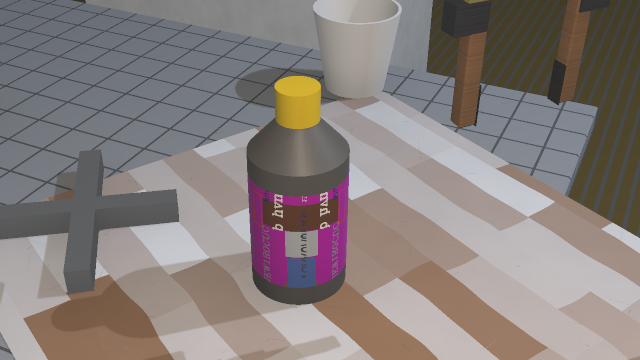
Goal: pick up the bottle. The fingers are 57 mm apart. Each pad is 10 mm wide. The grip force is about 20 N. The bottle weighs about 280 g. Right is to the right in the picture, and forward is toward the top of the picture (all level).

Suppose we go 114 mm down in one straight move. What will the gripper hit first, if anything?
Nothing
